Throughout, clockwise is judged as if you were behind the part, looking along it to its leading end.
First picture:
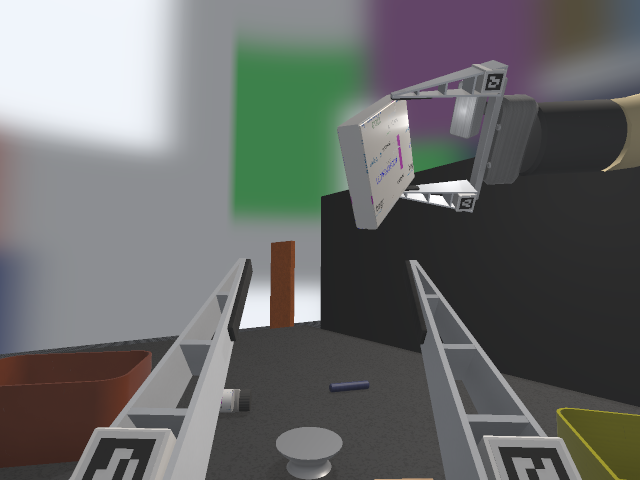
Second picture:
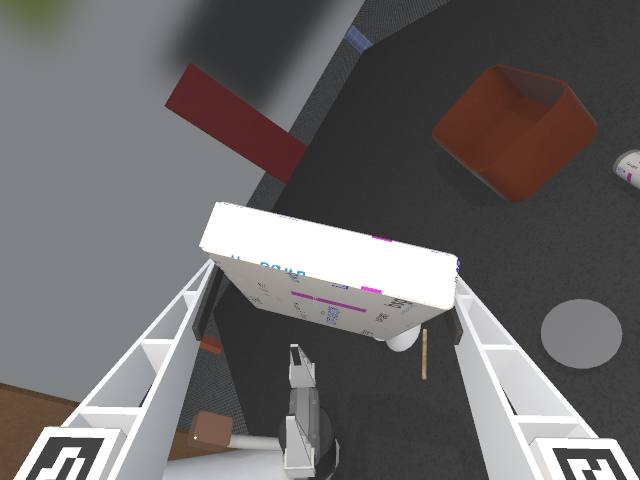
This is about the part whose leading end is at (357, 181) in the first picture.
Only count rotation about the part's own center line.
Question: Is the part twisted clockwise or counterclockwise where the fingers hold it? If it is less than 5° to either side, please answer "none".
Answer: clockwise
